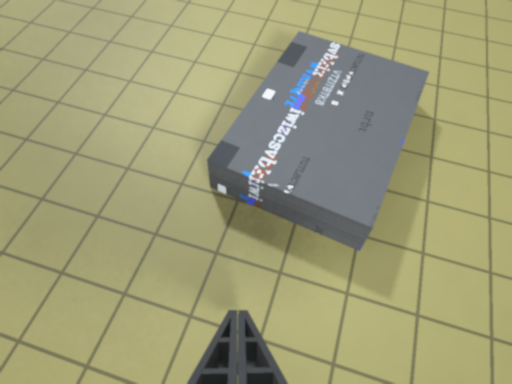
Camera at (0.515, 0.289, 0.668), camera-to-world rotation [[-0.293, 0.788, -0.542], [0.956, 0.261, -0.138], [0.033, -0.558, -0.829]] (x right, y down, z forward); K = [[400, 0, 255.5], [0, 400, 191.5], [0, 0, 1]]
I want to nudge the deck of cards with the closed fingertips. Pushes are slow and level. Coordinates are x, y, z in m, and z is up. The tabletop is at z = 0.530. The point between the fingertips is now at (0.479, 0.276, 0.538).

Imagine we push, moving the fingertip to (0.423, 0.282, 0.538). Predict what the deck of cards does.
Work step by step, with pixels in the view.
The push goes from (237, 319) to (295, 188).
In the view, it goes mostly up.
The center of mass is at (325, 126).
The push's line passes through the center of mass.
Pushing up, through the center of mass, slides it with almost no turn.
Answer: It slides along with almost no turn.
